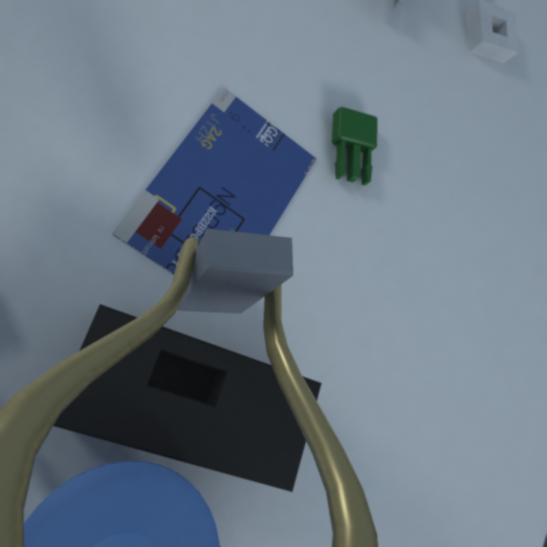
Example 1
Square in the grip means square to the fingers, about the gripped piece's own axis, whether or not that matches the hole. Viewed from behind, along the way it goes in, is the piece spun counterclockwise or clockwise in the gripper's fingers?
counterclockwise

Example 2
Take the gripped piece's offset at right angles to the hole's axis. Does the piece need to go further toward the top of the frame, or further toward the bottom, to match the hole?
Further toward the bottom

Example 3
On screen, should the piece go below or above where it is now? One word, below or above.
below

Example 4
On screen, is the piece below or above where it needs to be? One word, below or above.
above

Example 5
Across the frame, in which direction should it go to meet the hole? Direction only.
left

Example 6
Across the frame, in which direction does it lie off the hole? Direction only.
right

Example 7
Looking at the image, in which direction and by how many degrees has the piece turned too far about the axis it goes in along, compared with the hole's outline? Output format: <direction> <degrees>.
counterclockwise 17

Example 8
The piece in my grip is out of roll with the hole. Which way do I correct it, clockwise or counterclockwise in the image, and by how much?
Clockwise, by 17°.

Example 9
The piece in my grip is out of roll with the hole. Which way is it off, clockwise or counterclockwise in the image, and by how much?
Counterclockwise, by 17°.

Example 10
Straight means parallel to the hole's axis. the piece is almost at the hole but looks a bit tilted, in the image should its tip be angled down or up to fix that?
its tip should be angled up.

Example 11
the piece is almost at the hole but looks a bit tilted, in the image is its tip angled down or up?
its tip is angled down.
